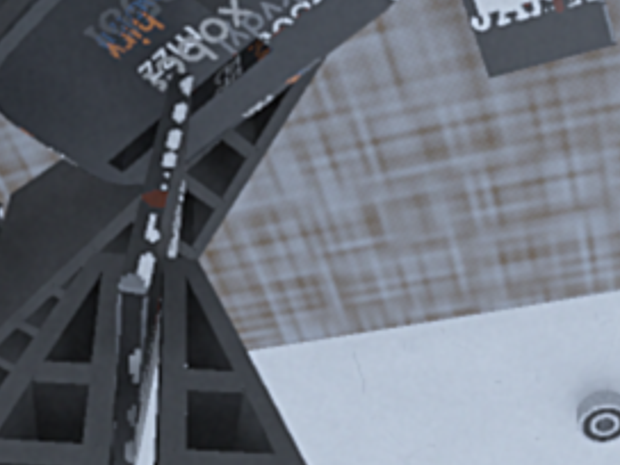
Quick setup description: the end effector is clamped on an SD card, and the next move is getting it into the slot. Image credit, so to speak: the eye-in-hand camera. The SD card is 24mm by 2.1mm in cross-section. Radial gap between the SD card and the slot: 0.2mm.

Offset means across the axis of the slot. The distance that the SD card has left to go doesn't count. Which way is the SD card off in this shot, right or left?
It's off to the left.
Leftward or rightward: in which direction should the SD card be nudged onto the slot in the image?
Rightward
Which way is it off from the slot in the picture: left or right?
Left
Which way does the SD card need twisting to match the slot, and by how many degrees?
Clockwise, 40°
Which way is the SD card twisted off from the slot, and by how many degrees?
Counterclockwise, 40°
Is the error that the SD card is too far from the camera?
Yes
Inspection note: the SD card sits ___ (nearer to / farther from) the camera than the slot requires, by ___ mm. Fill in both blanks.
Farther from, 3 mm
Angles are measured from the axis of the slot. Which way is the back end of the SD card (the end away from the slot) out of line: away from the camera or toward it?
Toward it
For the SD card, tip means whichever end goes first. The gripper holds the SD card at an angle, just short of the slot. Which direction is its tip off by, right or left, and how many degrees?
Right, 6 degrees
